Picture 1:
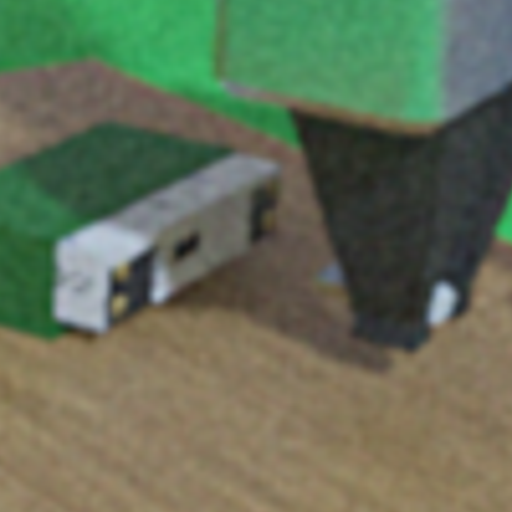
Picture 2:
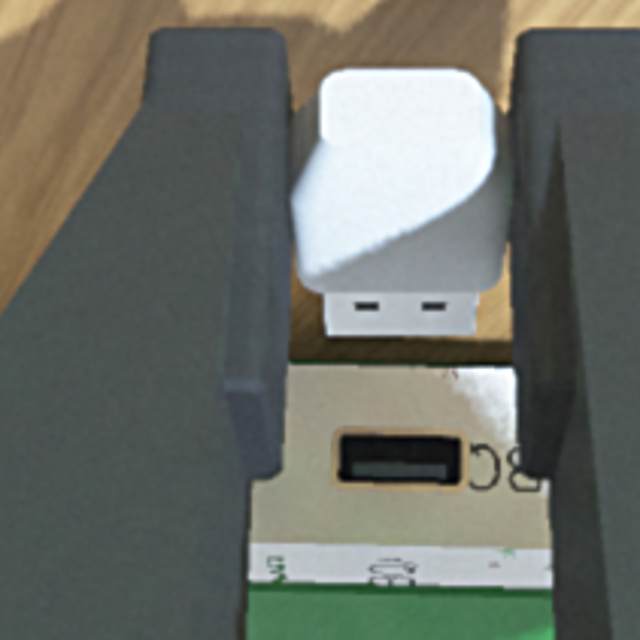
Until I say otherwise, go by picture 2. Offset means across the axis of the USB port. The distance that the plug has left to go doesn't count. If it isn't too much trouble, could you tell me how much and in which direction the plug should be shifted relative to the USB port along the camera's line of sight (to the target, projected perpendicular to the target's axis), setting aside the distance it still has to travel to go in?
1.2 mm away from the camera
